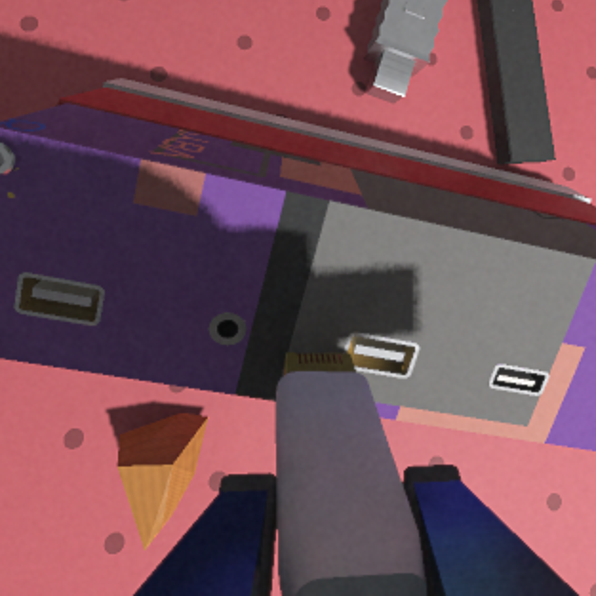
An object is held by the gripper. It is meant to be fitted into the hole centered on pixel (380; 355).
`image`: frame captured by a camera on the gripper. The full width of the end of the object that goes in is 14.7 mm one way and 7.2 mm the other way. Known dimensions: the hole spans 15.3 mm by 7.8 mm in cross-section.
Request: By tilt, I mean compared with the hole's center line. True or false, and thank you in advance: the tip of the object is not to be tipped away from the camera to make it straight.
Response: True
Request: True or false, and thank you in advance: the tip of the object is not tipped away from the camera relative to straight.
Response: False
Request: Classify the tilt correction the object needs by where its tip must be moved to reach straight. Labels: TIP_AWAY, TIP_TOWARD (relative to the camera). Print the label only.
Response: TIP_TOWARD
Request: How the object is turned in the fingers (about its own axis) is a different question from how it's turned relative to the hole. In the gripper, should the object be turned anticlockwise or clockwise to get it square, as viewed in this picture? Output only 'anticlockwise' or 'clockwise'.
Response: anticlockwise
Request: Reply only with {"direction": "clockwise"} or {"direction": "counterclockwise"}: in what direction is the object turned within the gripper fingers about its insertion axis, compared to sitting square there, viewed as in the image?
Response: {"direction": "clockwise"}
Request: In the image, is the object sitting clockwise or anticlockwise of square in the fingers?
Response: clockwise
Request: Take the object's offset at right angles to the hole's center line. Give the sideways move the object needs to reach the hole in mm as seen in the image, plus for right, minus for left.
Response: +14.5 mm
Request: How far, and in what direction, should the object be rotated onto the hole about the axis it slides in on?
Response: 8 degrees clockwise
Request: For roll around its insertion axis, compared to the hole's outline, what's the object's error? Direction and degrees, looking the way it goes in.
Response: Counterclockwise 8°
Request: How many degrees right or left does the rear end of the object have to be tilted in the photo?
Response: 4° left.
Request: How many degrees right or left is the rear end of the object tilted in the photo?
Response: 4° right.
